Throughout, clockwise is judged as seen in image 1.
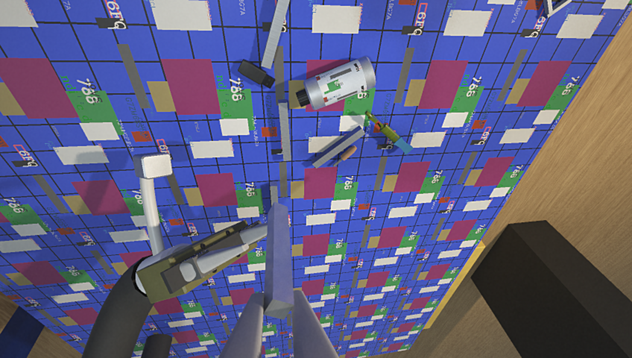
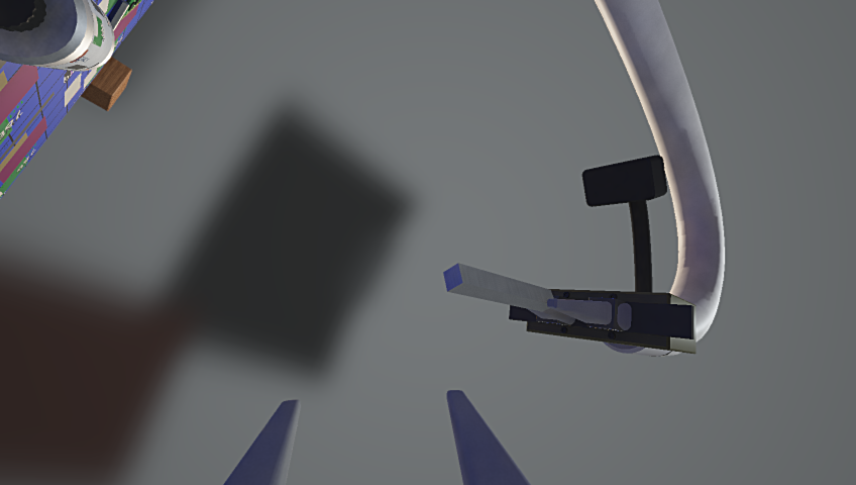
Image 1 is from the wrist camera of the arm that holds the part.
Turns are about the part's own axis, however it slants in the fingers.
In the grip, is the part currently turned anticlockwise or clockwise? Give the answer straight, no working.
Clockwise
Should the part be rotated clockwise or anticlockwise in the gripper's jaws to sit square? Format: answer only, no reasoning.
Anticlockwise
